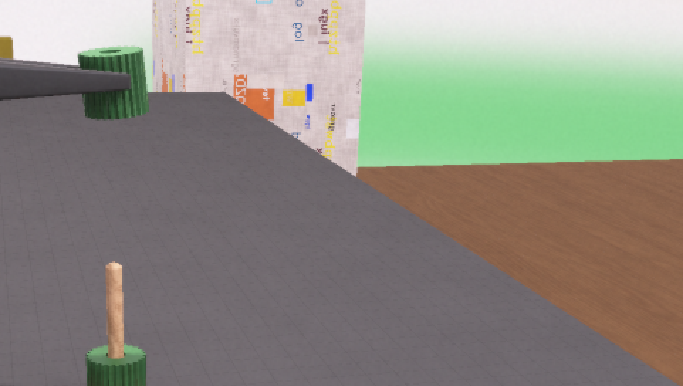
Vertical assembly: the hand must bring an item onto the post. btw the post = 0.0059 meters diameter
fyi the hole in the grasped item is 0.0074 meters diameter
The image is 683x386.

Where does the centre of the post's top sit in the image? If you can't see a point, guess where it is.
[113, 263]
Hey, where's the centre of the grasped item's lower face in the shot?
[117, 113]
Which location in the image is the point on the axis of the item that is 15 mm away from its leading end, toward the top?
[112, 69]
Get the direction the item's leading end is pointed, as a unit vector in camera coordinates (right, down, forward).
[0.05, 0.92, 0.39]
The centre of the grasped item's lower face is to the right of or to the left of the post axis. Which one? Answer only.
Right
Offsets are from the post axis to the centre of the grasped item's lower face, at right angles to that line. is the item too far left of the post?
no
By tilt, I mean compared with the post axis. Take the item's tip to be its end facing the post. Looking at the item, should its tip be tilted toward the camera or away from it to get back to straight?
toward
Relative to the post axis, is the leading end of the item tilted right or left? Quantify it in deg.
5° right
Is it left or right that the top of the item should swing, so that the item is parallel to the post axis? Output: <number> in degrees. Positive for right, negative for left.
+5
